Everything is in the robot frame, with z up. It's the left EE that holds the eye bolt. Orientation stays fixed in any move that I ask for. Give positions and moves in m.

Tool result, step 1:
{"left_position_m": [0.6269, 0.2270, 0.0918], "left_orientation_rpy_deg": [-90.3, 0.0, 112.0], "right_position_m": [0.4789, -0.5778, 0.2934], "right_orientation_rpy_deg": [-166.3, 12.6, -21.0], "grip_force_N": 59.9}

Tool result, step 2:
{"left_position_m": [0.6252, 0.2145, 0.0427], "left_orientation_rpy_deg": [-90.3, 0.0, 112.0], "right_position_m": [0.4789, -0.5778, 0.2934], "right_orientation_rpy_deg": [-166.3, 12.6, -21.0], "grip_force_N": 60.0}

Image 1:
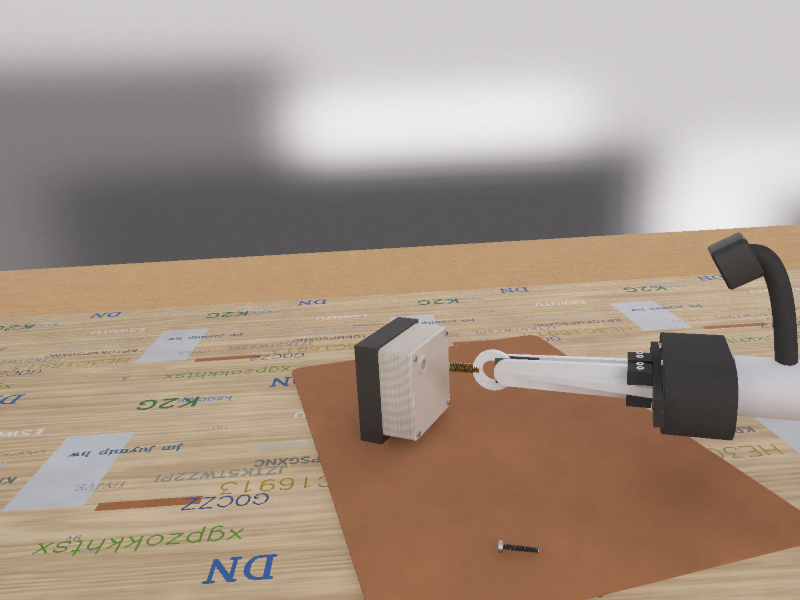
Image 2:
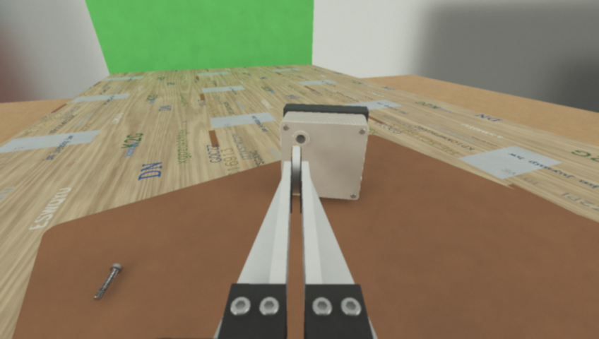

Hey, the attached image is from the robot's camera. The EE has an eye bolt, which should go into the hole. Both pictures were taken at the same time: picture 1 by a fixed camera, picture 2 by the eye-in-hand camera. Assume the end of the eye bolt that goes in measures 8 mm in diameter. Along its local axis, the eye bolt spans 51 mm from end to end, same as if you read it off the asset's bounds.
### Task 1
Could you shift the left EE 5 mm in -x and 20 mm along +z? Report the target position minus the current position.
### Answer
[-0.0050, 0.0000, 0.0200]
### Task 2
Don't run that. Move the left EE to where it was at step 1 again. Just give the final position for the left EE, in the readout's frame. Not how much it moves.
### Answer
[0.6269, 0.2270, 0.0918]
